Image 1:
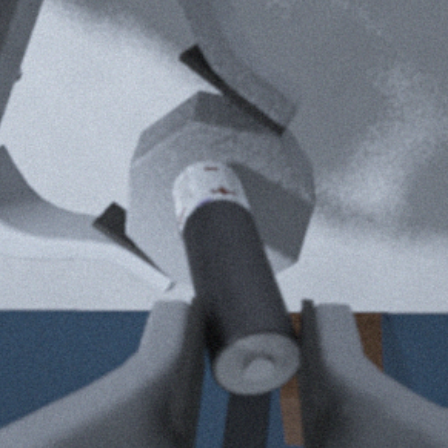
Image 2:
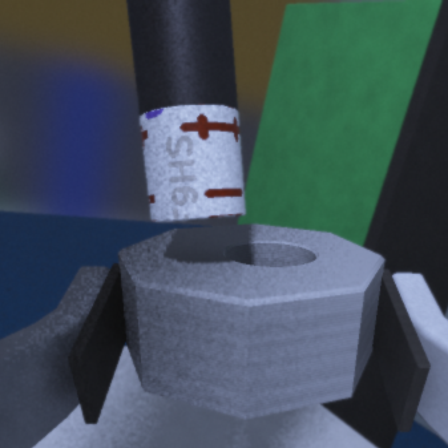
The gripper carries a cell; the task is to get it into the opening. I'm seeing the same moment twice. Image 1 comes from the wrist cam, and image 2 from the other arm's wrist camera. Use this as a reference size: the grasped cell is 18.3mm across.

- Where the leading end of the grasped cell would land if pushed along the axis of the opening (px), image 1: (209, 176)

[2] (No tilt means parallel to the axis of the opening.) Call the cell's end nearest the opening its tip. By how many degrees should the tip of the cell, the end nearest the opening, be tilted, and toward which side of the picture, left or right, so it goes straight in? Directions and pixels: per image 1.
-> 12.7° to the right

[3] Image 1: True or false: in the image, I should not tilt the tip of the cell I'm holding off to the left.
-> True
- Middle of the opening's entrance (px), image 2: (270, 252)
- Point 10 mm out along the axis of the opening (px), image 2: (272, 206)
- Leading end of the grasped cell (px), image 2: (199, 219)
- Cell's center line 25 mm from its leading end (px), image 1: (222, 245)
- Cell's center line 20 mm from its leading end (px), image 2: (188, 110)
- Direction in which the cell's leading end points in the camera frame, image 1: [-0.21, -0.71, 0.68]
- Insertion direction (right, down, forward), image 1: [0.01, -0.70, 0.71]
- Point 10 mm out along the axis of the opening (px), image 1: (210, 248)

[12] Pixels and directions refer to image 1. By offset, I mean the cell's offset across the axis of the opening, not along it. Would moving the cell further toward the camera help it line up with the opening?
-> No

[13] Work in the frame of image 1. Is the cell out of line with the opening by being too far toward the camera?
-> Yes
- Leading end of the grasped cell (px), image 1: (207, 192)
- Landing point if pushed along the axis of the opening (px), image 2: (200, 263)
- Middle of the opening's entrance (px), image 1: (212, 229)

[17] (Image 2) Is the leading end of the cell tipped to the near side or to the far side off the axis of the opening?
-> Near side
